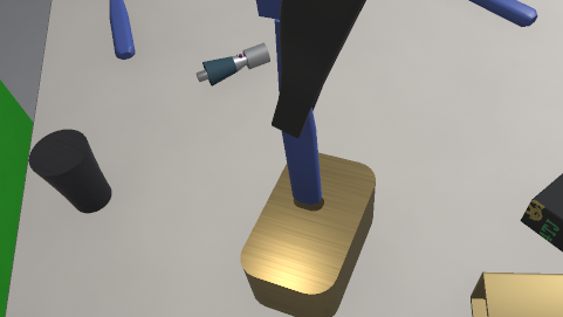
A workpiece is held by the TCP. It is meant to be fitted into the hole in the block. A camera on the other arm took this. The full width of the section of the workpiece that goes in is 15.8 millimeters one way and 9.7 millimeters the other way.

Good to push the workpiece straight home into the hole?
Yes. It's lined up and straight, so slide it straight in.
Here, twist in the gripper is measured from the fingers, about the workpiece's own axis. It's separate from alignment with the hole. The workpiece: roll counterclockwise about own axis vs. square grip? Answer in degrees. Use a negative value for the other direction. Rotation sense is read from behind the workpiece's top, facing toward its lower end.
0.0
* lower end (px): (307, 199)
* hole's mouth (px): (308, 201)
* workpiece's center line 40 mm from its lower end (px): (301, 148)
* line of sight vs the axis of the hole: 35.9°
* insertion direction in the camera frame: [0.11, 0.48, 0.87]
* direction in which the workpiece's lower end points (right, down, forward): [0.11, 0.48, 0.87]
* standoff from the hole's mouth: 1.2 mm
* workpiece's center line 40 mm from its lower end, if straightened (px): (301, 148)
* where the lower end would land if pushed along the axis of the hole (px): (307, 201)
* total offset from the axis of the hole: 0.4 mm
